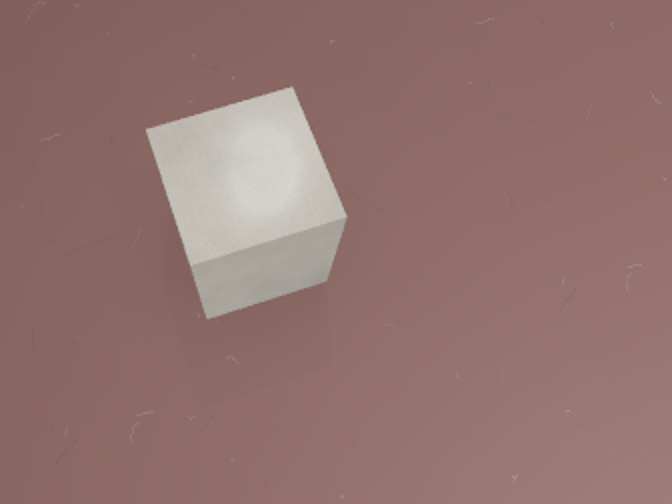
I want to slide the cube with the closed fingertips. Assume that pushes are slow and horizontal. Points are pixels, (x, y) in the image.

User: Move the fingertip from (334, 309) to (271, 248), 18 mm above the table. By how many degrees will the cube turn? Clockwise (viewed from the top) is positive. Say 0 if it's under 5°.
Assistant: 0
